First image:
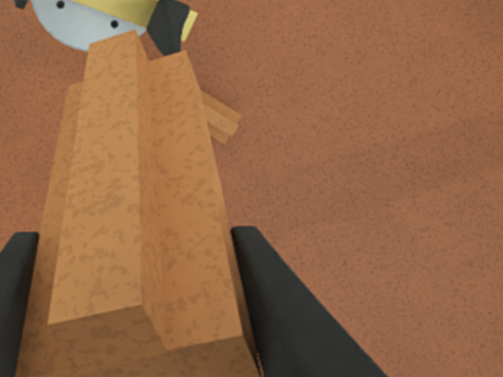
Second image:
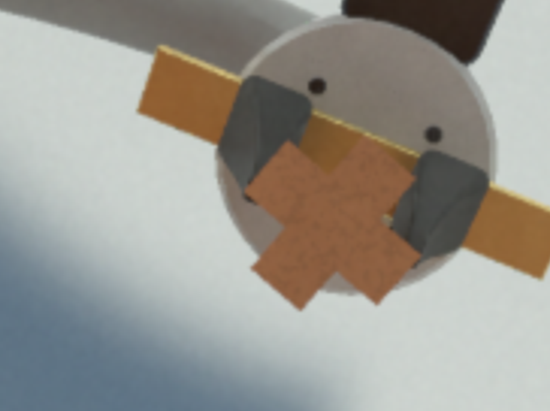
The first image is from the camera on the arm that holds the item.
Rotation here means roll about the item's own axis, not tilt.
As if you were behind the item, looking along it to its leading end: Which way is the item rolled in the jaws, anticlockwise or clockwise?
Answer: anticlockwise

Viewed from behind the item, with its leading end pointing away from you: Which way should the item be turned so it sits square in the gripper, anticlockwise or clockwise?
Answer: clockwise
